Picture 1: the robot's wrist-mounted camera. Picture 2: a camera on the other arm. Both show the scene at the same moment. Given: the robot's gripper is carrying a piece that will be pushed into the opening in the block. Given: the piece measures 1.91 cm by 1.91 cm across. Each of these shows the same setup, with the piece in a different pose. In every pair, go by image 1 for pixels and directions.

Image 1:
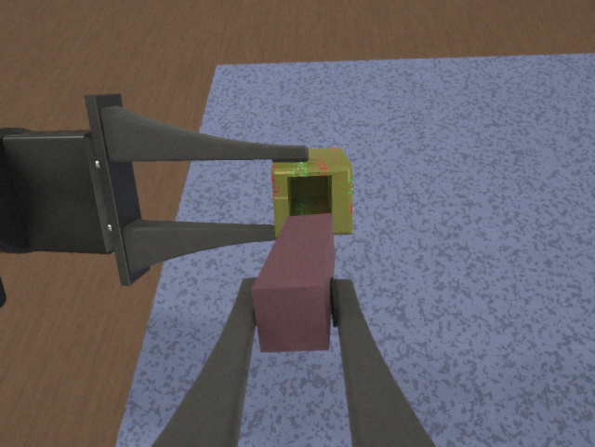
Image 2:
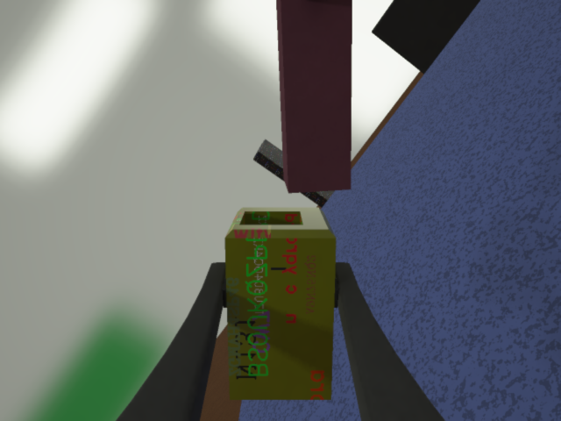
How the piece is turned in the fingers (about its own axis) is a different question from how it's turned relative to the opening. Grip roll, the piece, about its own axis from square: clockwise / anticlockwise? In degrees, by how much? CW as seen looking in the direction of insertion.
Anticlockwise, 7°
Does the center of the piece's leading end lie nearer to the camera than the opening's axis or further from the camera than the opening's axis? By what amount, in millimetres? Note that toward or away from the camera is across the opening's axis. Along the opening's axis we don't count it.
Further, 14.1 mm
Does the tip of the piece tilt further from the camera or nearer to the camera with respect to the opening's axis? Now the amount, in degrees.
Further, 3°

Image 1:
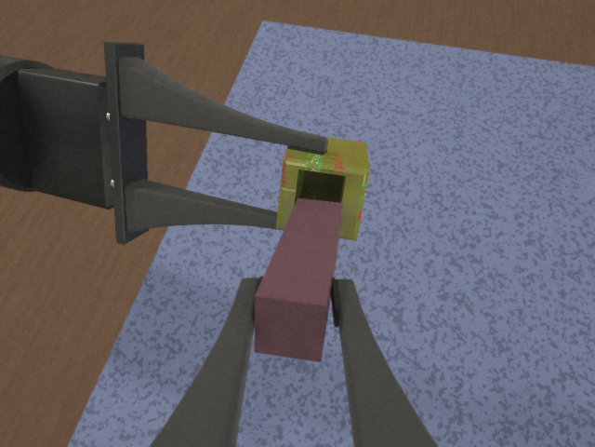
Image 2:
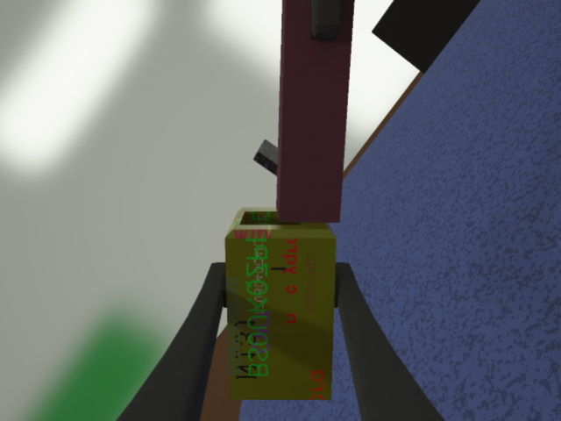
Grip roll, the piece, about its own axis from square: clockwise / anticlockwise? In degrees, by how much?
Clockwise, 2°
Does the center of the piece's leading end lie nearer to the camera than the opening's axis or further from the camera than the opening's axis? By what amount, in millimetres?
Further, 11.3 mm
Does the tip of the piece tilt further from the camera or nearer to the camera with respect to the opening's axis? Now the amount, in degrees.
Nearer, 2°

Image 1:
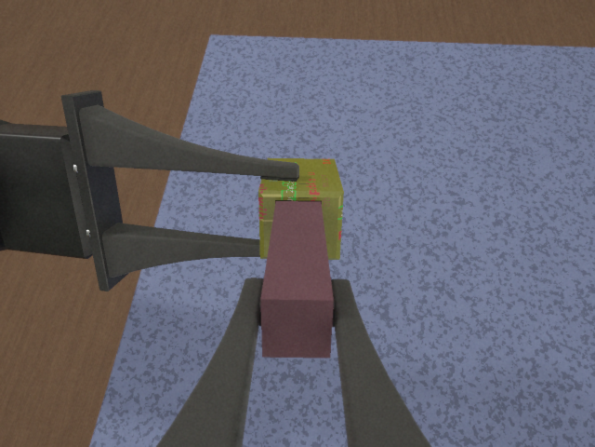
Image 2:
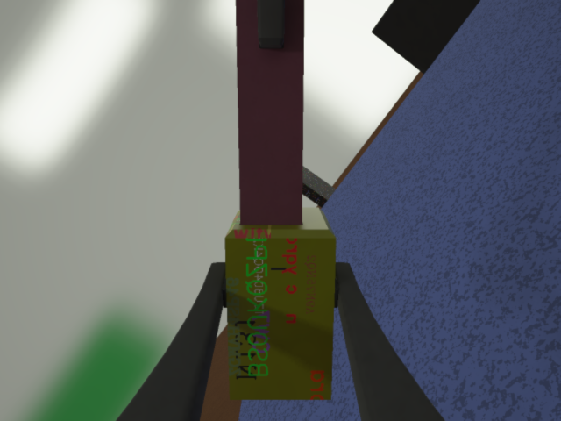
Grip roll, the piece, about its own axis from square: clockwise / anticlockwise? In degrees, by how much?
0°
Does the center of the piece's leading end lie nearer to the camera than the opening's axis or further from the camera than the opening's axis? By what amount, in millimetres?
0.0 mm
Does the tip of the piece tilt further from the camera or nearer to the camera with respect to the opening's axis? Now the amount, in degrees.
0°

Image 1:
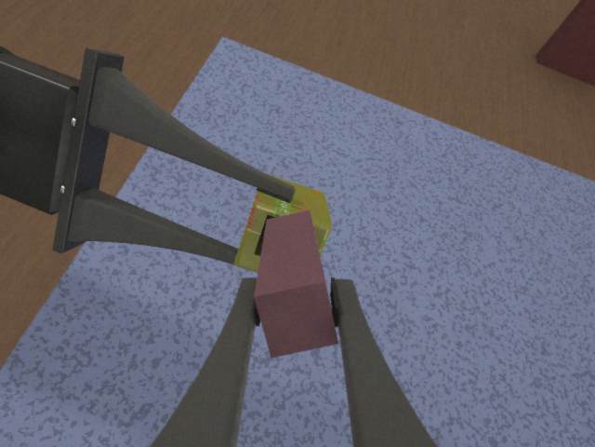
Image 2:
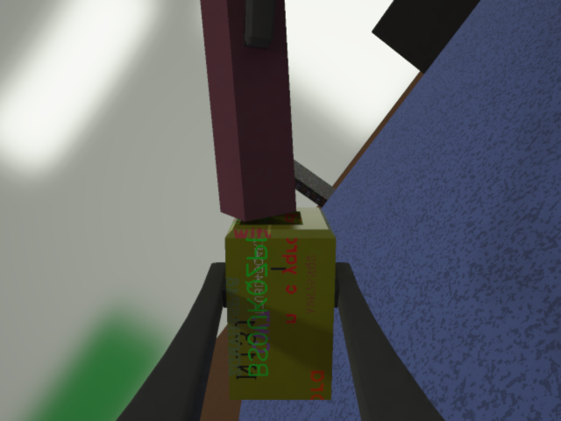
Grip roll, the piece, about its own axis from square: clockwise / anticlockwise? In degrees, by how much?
Anticlockwise, 13°
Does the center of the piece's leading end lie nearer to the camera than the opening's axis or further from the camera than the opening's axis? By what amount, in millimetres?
Nearer, 3.7 mm
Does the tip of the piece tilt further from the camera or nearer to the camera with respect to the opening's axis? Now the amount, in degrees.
Further, 3°
